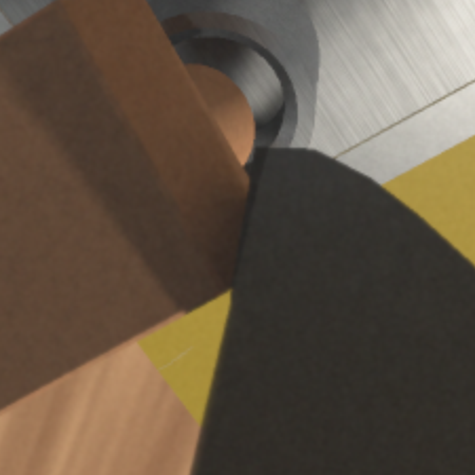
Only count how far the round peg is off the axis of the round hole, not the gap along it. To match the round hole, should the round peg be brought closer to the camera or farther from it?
Closer

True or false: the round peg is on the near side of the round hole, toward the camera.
False

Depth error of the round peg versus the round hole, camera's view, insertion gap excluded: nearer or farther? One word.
farther

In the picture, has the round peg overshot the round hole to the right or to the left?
It has overshot to the left.

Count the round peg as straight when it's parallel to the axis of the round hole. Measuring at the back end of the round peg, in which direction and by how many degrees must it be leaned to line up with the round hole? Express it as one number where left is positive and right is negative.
-12°

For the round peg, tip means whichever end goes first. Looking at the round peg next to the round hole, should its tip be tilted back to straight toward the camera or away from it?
Its tip should be tilted back toward the camera.

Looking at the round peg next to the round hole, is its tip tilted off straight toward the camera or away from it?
Its tip is tilted off away from the camera.
